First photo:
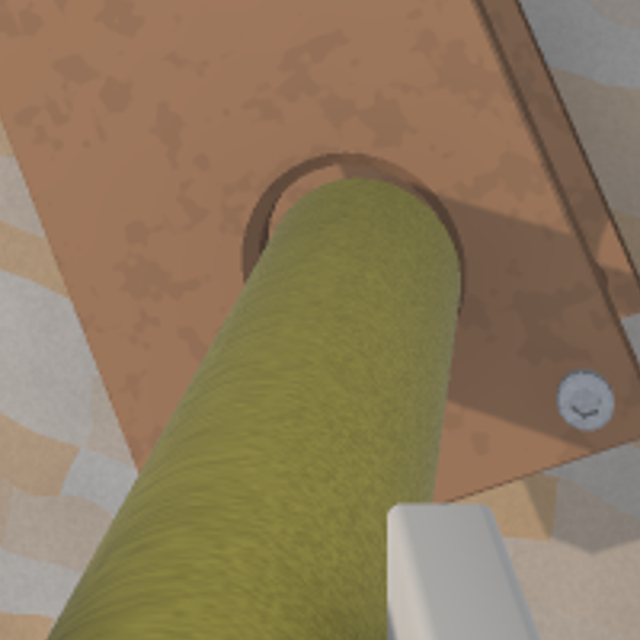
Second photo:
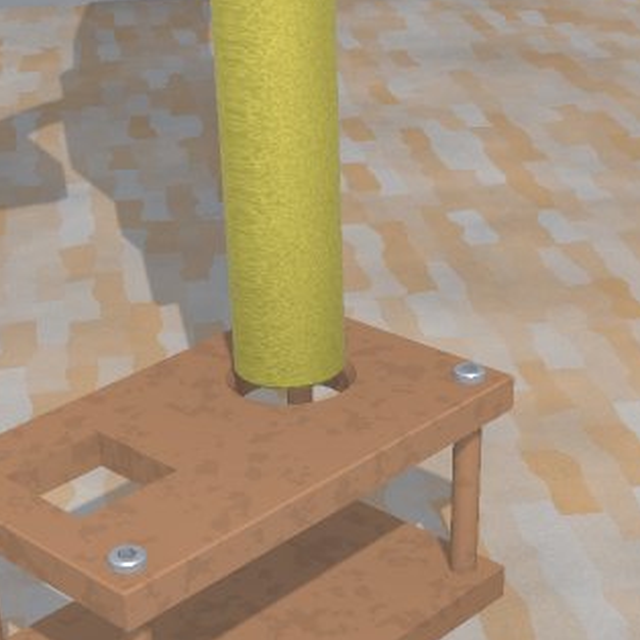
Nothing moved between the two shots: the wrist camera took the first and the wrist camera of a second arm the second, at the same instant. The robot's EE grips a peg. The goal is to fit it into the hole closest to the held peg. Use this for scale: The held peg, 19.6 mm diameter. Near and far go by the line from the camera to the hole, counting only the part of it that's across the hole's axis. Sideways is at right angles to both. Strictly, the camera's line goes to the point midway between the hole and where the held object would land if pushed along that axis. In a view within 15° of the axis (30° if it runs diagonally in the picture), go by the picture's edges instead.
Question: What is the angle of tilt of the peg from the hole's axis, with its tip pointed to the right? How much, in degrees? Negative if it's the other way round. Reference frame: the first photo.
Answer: -2
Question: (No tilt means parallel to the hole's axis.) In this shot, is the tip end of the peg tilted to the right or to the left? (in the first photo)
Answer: It's tilted to the left.
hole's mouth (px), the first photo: (352, 267)
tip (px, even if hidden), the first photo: (363, 273)
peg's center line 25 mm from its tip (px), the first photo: (335, 356)
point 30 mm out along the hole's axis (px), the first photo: (302, 366)
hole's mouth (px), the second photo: (290, 374)
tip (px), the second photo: (290, 368)
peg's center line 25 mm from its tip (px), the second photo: (283, 232)
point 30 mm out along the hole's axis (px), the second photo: (285, 210)
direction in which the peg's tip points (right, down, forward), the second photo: [0.06, 0.87, 0.49]
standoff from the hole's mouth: 0 mm
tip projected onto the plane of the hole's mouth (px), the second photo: (290, 371)
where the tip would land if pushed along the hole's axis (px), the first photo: (364, 271)
